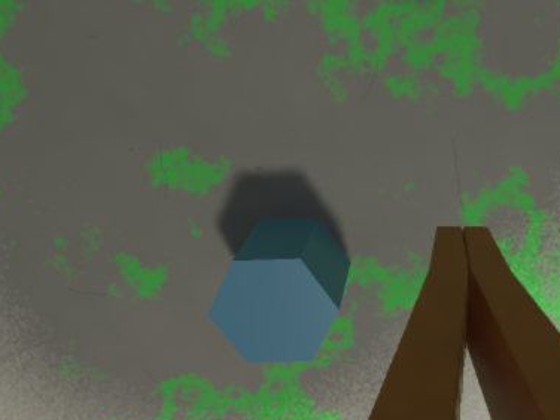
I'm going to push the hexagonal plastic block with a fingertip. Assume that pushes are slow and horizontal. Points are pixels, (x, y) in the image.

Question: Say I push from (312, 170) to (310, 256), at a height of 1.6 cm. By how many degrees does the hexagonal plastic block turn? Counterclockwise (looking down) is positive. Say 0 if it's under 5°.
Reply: -9
